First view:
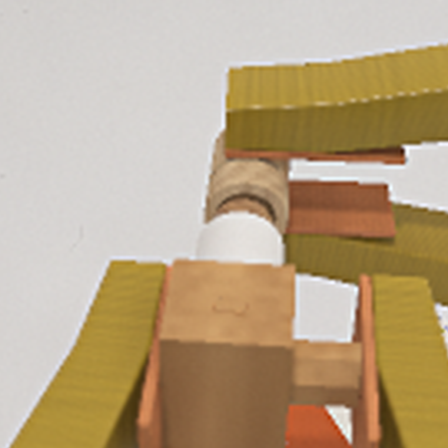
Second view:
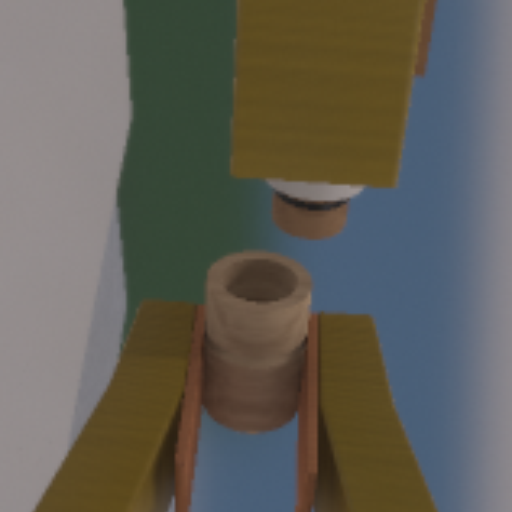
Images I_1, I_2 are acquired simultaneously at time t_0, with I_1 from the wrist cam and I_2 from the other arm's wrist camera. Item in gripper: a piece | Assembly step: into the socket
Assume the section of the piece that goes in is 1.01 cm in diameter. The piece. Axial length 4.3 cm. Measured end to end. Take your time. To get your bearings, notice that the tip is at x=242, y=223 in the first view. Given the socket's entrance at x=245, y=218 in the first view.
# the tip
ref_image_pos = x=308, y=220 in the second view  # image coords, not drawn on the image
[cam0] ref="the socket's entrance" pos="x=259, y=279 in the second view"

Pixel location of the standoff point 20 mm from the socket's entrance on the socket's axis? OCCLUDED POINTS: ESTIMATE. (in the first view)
x=239, y=289
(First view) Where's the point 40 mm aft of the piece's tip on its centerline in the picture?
x=225, y=388
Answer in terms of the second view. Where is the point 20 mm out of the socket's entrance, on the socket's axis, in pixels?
x=268, y=152
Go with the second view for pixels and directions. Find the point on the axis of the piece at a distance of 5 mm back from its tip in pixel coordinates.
x=312, y=188
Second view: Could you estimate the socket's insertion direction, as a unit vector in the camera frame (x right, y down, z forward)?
[-0.04, 0.81, 0.59]
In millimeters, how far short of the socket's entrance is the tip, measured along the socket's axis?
10.1 mm
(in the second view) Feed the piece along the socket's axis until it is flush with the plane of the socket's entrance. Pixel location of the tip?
x=302, y=282
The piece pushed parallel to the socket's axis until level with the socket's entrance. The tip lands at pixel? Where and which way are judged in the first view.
x=246, y=190
